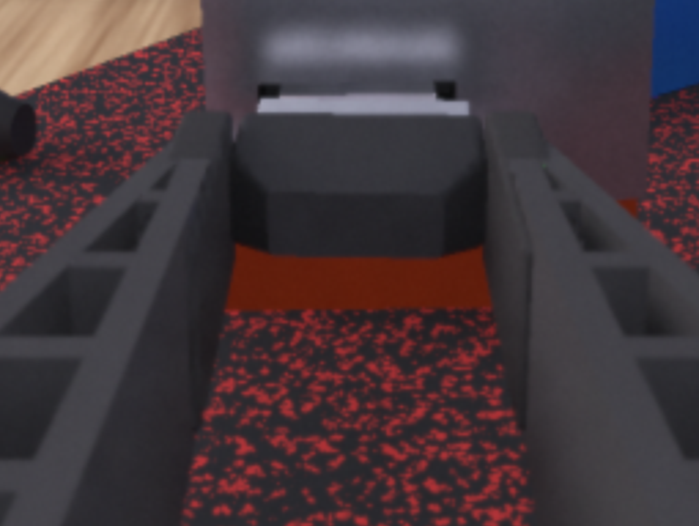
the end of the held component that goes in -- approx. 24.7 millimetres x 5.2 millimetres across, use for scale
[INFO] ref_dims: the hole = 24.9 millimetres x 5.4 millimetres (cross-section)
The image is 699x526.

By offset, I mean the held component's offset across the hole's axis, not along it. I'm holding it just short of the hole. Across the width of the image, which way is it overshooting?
To the right.

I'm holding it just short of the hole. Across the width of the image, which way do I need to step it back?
To the left.

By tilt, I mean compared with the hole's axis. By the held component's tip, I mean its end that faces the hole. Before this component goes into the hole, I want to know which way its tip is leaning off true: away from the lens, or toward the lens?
Toward the lens

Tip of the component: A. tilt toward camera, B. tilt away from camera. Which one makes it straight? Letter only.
B

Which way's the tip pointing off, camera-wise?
Toward the camera.

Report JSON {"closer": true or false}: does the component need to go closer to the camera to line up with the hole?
{"closer": false}

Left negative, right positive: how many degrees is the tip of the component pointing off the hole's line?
2°

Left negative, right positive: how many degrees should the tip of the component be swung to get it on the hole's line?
-2°
